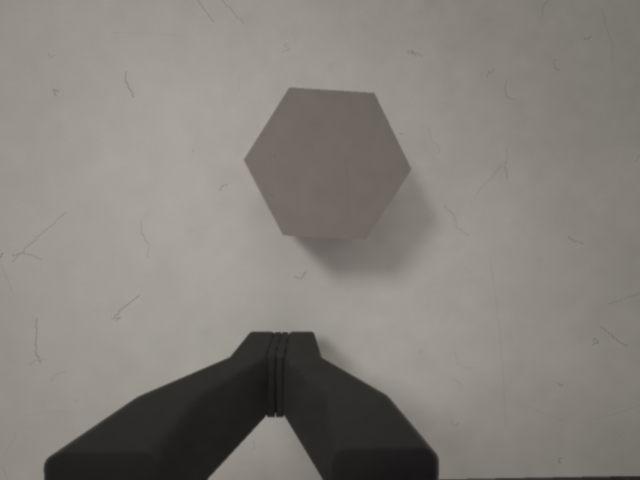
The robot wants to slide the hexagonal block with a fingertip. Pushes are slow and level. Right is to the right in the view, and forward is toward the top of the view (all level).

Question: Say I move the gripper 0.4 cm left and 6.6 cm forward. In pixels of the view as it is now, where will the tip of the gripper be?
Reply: (269, 174)

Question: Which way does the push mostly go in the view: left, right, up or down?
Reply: up

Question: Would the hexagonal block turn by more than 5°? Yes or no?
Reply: Yes

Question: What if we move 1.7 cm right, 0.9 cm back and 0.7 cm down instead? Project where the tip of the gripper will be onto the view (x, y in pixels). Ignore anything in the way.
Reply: (326, 370)
